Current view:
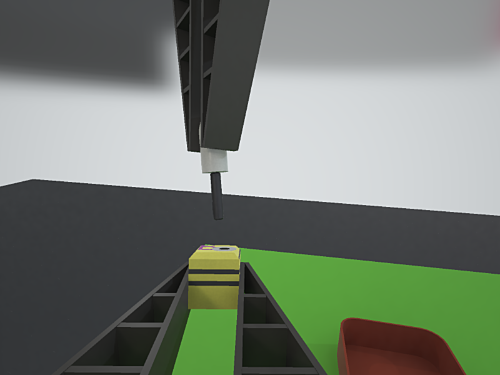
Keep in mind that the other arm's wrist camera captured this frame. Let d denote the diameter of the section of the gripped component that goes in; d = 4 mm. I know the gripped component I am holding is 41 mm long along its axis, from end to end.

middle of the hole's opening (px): (224,248)
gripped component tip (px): (218,219)
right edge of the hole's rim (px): (229,248)
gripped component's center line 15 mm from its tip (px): (215,180)
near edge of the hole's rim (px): (224,249)
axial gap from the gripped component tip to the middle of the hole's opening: 11 mm
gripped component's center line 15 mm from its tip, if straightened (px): (219,180)
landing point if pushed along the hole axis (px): (218,250)
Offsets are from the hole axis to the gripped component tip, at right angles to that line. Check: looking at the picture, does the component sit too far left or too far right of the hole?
Too far left
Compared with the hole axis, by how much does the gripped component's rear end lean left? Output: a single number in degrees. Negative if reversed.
4.9
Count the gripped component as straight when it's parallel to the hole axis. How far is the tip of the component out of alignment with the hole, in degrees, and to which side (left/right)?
4.9 degrees, right
